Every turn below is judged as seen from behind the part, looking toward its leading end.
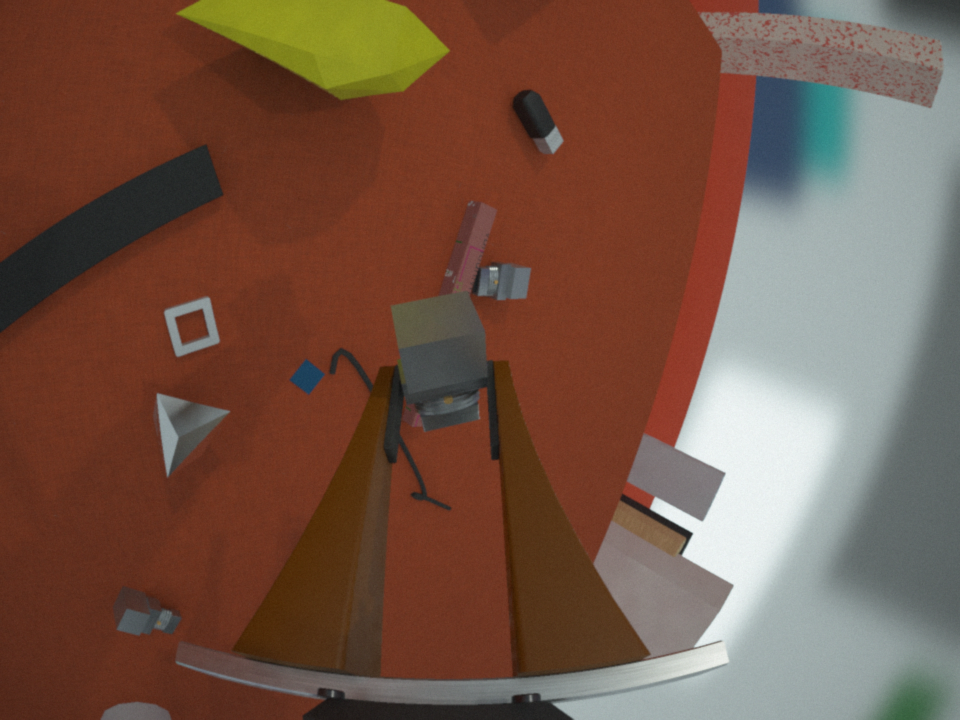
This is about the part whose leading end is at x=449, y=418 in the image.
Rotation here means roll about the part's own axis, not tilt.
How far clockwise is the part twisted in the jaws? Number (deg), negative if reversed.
-13
